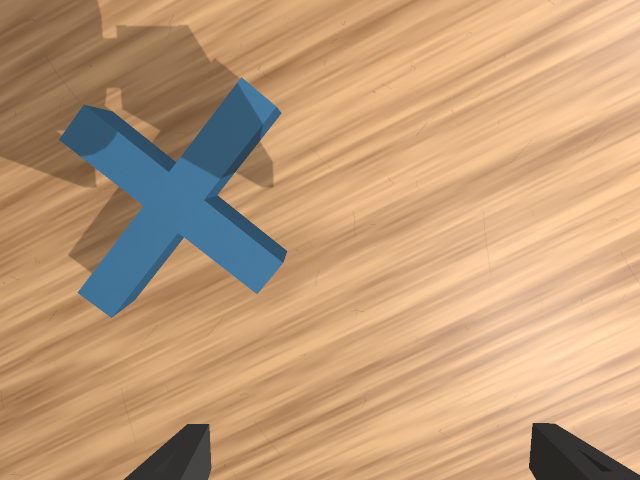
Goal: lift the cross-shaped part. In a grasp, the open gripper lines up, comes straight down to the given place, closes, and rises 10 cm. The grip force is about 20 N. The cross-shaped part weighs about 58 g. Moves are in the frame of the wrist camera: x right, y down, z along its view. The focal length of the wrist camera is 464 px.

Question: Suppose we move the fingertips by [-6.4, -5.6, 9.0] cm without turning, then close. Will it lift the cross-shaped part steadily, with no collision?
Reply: Yes.

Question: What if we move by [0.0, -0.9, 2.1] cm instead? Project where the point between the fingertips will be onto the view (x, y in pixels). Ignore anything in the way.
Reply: [361, 369]

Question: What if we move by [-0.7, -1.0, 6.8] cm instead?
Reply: [329, 330]
